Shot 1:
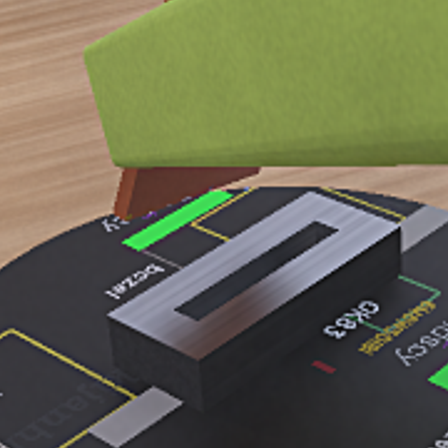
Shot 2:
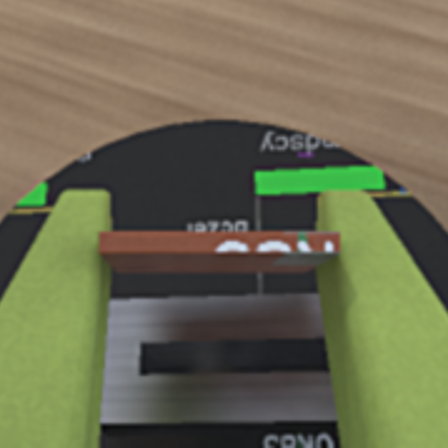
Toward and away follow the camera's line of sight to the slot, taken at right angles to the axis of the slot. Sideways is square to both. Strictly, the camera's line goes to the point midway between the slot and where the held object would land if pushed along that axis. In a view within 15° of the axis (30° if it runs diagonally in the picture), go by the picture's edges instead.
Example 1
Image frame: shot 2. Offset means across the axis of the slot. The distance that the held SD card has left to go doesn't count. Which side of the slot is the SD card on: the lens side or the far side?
the far side
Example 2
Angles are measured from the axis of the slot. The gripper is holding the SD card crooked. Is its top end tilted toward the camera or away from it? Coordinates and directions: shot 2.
toward
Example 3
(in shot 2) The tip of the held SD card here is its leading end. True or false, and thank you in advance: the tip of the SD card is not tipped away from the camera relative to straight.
False
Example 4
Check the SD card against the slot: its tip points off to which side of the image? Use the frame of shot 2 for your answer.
Left
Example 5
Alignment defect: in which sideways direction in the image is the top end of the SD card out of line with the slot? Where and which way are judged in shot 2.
Right
